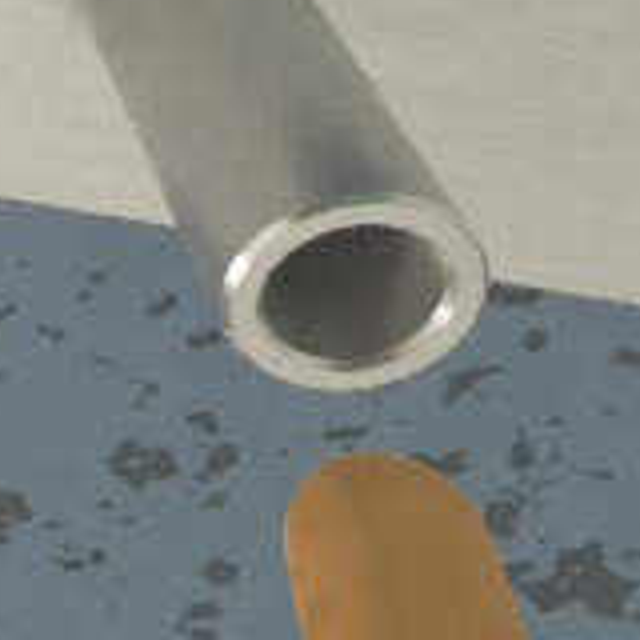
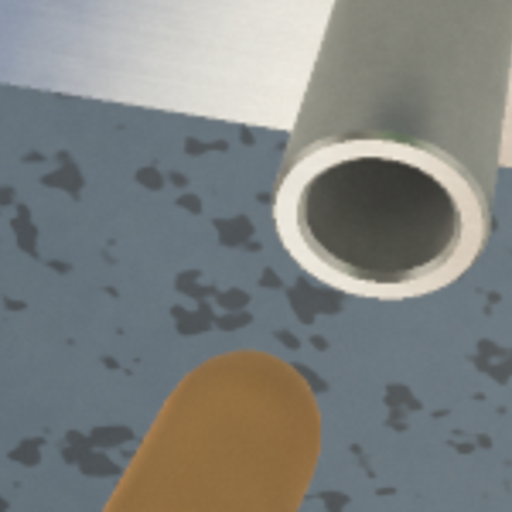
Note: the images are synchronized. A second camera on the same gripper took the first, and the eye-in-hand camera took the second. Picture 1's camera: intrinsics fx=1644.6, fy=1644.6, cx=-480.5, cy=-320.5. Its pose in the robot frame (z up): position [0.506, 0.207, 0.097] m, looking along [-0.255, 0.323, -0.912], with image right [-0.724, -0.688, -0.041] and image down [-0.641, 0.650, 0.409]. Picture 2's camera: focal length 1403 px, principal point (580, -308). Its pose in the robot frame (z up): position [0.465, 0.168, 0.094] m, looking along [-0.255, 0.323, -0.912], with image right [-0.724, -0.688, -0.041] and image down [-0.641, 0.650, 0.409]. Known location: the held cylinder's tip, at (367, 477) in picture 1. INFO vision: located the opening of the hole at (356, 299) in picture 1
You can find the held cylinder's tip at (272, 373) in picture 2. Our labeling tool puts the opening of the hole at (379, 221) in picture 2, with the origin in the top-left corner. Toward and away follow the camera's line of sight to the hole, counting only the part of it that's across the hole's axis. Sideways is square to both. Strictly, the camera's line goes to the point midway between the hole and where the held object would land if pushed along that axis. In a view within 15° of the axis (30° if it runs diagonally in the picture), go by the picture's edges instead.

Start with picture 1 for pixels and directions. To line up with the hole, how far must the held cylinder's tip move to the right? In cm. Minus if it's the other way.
0.36
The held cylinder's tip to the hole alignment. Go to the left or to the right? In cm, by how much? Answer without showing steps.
0.36 cm right
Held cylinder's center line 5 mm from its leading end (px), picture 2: (232, 453)
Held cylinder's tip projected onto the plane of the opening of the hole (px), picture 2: (314, 222)
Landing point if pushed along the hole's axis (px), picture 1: (278, 300)
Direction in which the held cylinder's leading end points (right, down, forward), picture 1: [0.22, -0.40, 0.89]
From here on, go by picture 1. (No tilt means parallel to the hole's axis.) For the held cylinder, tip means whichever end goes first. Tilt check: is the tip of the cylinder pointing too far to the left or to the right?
right
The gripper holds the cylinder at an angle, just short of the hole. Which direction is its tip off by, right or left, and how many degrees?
Right, 9 degrees
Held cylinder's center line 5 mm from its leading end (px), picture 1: (393, 570)
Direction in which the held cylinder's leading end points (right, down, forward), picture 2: [0.22, -0.40, 0.89]
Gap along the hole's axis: 1.11 cm
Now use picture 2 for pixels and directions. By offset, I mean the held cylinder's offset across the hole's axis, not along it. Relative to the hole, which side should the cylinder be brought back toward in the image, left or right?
Right
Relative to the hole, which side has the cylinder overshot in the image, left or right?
Left
